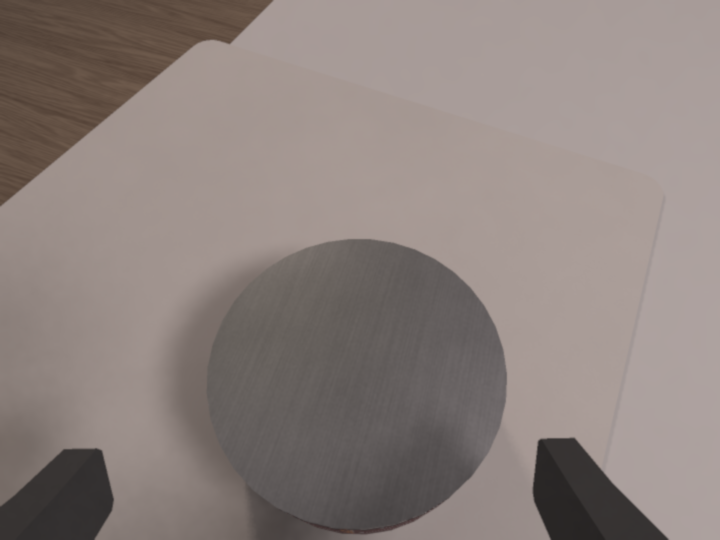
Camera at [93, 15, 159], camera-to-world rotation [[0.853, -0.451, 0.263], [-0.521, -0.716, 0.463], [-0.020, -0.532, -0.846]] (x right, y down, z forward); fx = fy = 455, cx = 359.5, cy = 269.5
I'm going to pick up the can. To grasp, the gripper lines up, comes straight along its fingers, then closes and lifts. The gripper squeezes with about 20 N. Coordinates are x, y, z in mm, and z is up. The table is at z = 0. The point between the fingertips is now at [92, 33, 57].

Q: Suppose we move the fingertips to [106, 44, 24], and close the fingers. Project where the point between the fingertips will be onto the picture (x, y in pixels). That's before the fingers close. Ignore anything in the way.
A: [356, 428]

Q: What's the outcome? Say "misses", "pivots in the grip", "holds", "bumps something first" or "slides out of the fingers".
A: holds

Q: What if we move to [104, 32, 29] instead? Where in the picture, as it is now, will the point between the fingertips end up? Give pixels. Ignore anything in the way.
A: [373, 467]
